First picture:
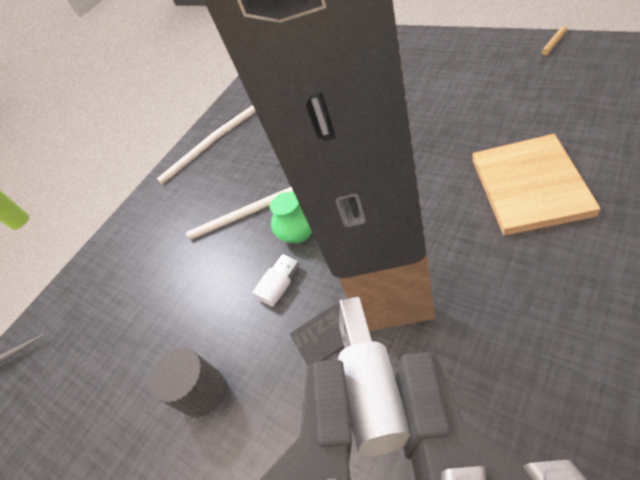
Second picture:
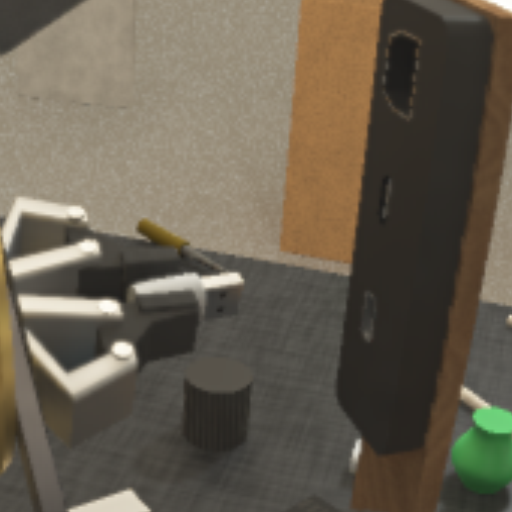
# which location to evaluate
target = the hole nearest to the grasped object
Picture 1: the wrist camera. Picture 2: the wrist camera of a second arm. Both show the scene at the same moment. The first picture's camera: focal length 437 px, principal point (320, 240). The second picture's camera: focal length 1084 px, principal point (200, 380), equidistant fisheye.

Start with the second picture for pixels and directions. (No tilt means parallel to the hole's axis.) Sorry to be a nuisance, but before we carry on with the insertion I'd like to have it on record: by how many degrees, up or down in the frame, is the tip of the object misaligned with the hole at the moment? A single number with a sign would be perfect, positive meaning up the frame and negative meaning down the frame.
+3°
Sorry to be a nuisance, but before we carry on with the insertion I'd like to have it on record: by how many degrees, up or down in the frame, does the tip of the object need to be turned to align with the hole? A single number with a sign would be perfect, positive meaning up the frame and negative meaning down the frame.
-3°
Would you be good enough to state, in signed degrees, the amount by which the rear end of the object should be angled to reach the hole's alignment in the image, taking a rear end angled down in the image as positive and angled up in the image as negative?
-3°
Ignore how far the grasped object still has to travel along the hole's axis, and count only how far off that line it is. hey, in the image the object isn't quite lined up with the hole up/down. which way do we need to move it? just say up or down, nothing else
down
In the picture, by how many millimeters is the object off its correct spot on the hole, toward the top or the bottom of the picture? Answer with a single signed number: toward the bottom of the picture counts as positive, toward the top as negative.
-10.5 mm
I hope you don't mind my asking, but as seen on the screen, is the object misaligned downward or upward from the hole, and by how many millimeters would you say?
Upward, 10.5 mm
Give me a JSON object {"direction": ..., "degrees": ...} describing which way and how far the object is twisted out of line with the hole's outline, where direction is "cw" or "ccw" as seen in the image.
{"direction": "cw", "degrees": 14}
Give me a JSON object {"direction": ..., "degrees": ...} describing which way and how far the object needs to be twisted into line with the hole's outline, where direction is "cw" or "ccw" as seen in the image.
{"direction": "ccw", "degrees": 14}
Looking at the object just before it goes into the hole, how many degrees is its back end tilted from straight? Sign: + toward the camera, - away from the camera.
+5°
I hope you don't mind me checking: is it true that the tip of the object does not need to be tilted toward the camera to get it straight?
No
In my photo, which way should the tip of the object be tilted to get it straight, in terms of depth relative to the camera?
Toward the camera
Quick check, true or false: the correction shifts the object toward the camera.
False
